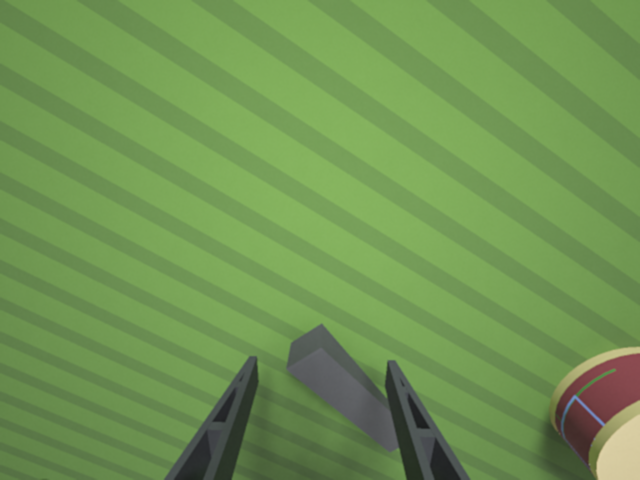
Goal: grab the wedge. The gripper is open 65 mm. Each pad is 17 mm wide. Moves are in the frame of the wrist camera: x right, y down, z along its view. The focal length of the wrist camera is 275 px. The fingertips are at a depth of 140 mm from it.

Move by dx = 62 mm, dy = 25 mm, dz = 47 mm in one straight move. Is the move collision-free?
No.

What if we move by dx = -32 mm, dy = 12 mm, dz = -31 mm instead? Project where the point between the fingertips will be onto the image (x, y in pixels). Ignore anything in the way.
[240, 439]
